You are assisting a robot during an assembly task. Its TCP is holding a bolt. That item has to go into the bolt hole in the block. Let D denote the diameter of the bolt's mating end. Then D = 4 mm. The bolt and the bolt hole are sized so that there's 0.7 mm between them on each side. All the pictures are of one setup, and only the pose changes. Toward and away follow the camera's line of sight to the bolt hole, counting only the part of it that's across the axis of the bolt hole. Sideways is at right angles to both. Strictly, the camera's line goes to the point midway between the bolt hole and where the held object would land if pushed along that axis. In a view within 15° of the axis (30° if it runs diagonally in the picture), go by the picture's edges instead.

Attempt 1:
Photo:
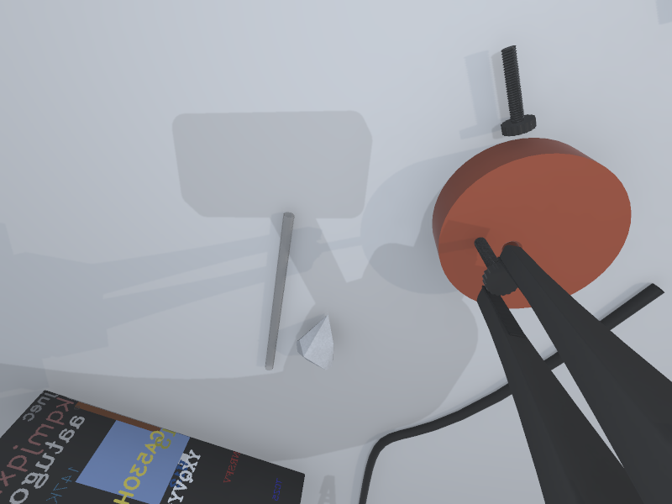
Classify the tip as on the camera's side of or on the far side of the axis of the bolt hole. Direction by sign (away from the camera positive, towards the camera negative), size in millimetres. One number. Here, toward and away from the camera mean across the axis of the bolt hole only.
-8.1
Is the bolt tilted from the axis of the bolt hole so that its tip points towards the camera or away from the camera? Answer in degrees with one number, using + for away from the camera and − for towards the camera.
2
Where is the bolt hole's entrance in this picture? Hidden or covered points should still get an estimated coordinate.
[511, 249]
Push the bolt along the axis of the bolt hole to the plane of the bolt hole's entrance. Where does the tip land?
[479, 241]

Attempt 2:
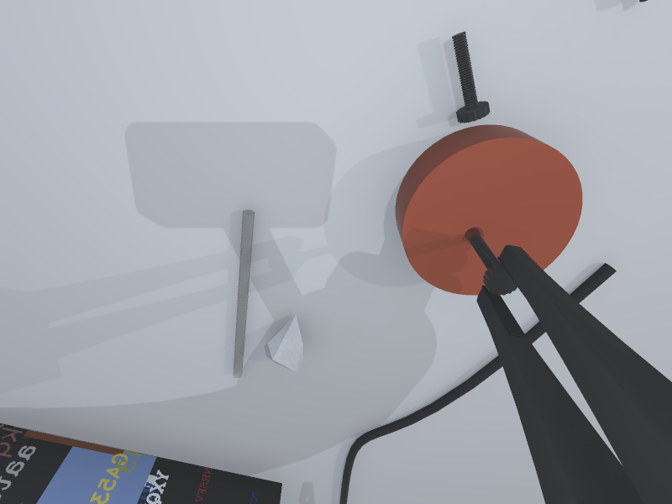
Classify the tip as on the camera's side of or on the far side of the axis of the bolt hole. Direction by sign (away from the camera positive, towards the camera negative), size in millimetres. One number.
0.0
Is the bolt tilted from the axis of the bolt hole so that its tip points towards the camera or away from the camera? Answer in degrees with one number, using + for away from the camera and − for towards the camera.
0
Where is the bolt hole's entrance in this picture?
[473, 236]
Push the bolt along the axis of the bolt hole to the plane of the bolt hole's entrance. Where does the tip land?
[473, 236]

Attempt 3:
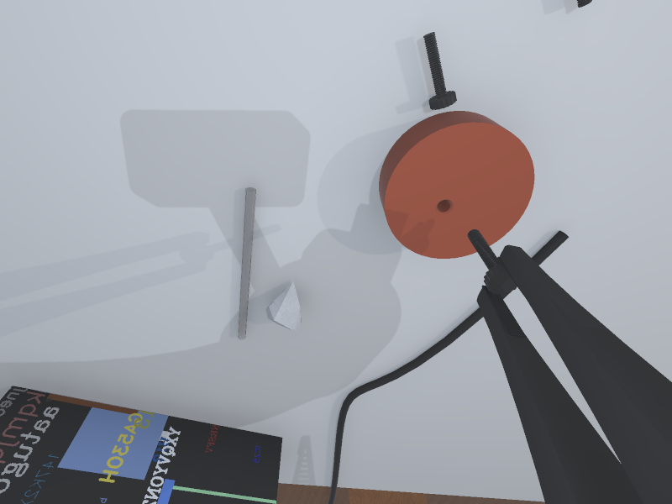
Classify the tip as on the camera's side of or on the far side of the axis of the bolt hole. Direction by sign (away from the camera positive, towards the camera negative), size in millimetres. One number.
-2.5
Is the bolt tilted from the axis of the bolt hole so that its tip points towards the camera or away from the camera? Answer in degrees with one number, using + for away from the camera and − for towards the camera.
-4
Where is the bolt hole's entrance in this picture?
[444, 207]
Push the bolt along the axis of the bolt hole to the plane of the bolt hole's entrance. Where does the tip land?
[449, 197]

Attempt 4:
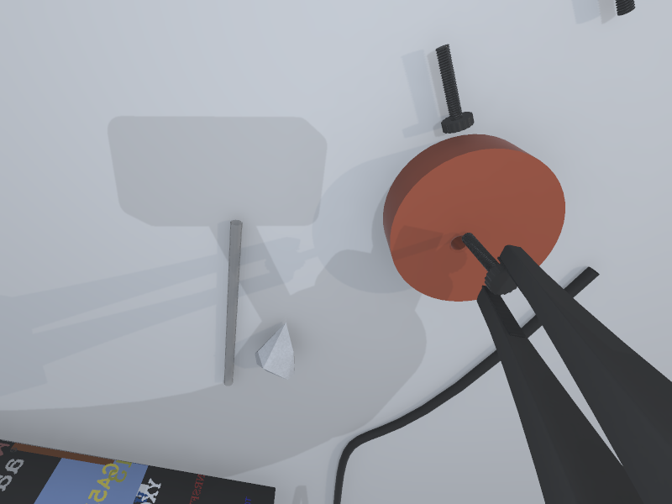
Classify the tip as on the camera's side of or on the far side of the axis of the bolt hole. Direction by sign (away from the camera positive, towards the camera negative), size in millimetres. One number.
-2.6
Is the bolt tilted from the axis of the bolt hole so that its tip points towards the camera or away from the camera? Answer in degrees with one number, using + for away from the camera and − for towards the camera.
-6
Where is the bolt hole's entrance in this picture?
[459, 244]
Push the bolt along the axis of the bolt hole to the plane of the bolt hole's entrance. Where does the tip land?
[464, 233]

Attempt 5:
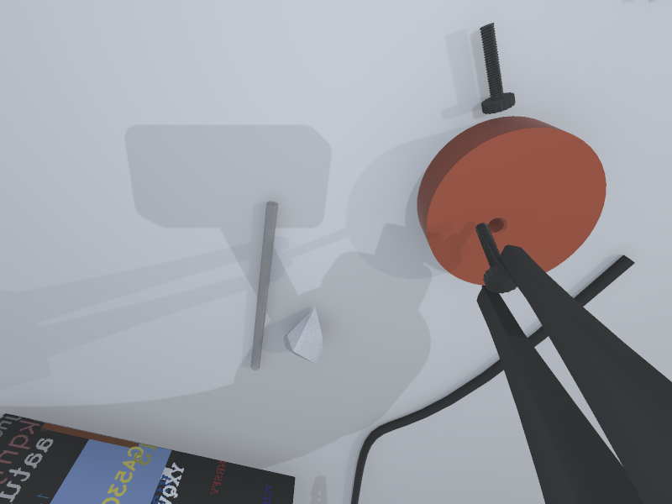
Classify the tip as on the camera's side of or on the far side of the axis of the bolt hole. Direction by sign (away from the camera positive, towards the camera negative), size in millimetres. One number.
-7.2
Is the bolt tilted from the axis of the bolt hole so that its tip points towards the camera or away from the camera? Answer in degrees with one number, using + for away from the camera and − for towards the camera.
-8
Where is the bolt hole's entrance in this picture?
[496, 226]
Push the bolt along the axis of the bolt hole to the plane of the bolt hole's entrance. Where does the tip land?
[475, 219]

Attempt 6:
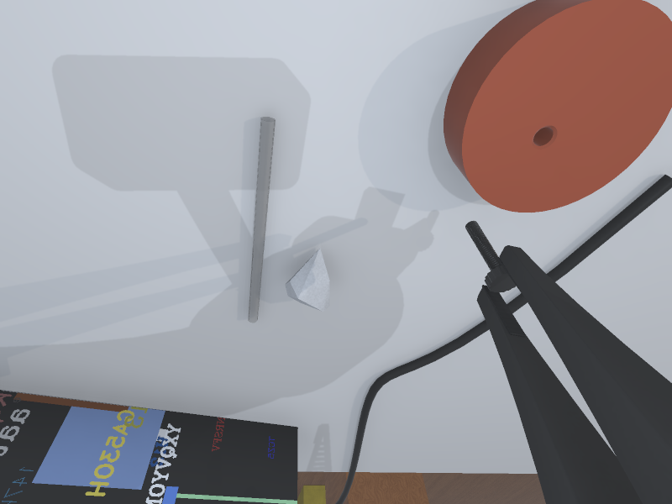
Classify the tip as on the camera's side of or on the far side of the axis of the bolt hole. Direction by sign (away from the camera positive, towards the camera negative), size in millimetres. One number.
5.8
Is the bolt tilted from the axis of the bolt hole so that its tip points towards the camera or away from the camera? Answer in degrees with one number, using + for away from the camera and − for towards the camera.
-9
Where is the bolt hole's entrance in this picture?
[544, 137]
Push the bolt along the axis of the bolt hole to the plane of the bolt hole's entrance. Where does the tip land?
[467, 219]

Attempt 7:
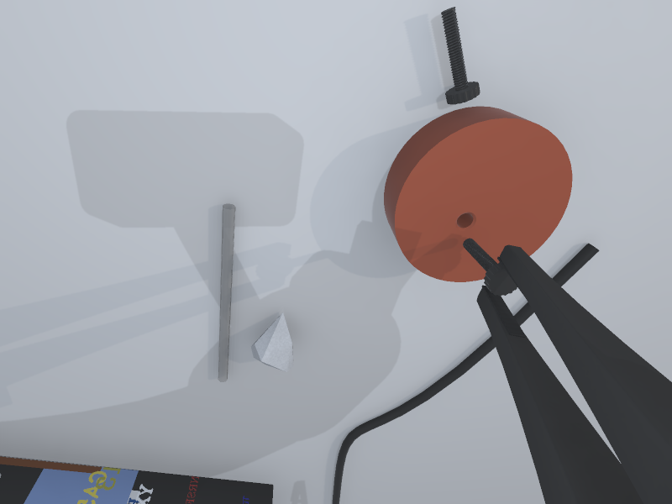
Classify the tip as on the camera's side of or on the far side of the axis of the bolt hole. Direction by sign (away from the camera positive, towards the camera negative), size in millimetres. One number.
5.7
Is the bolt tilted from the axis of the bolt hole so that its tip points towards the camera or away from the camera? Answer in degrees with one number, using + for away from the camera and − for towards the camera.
3
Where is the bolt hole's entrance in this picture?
[465, 221]
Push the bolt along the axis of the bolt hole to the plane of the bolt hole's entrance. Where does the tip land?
[465, 239]

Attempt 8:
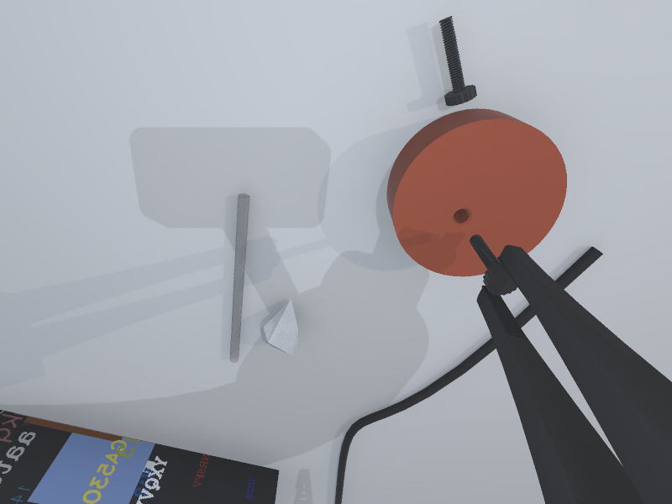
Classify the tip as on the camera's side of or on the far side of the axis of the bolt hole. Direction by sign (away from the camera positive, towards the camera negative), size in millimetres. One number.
4.5
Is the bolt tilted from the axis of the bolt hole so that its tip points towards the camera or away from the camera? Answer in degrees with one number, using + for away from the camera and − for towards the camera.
0
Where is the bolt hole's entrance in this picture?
[461, 217]
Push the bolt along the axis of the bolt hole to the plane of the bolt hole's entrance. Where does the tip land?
[466, 227]
